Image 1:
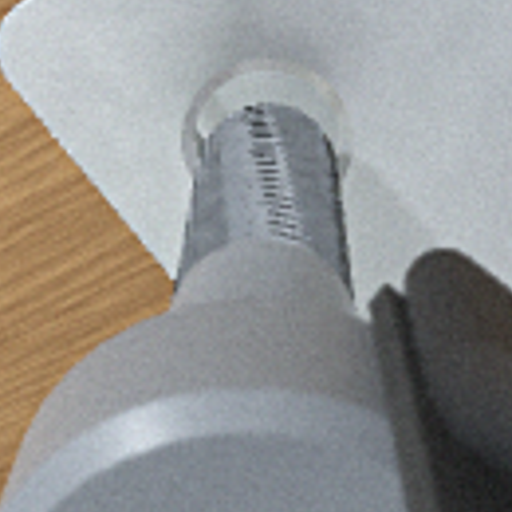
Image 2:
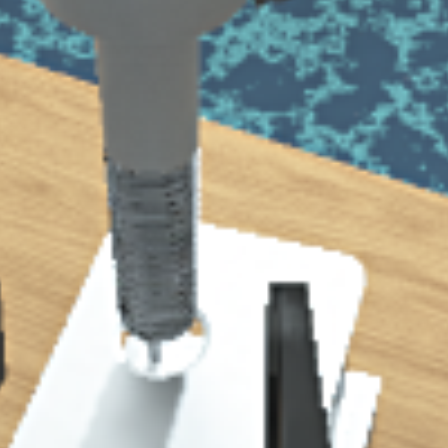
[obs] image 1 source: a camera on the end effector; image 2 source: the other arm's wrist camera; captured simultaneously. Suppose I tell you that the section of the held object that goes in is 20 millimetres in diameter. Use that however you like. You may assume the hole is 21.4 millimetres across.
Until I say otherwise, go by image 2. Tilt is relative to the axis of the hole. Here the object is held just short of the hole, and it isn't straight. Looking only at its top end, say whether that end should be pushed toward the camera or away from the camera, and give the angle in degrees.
Toward the camera, 2°

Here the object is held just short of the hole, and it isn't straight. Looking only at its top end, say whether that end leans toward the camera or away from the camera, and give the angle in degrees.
Away from the camera, 2°

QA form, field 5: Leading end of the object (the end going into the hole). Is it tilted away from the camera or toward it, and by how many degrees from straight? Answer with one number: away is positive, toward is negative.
-2°

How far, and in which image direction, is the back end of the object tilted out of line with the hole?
4° to the right
